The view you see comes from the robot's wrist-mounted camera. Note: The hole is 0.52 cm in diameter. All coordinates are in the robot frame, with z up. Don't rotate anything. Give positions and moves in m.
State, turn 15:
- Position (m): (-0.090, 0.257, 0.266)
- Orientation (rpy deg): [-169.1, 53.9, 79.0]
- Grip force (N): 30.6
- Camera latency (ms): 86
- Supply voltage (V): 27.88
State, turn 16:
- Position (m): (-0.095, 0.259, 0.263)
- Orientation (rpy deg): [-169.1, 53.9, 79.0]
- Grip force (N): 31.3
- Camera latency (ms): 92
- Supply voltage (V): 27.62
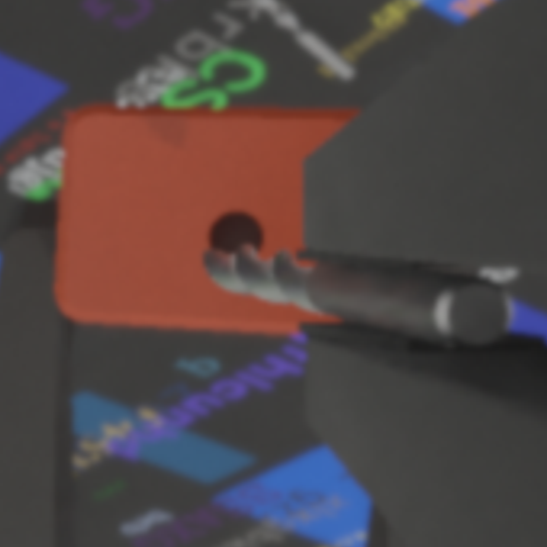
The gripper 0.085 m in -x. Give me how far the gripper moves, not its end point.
(-0.085, 0.000, 0.000)

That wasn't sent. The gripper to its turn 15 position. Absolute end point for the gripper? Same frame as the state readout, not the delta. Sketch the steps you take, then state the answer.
Now at (-0.095, 0.259, 0.263)
Move by (0.005, -0.002, 0.003)
x: -0.095 + 0.005 = -0.090
y: 0.259 - 0.002 = 0.257
z: 0.263 + 0.003 = 0.266
Answer: (-0.090, 0.257, 0.266)
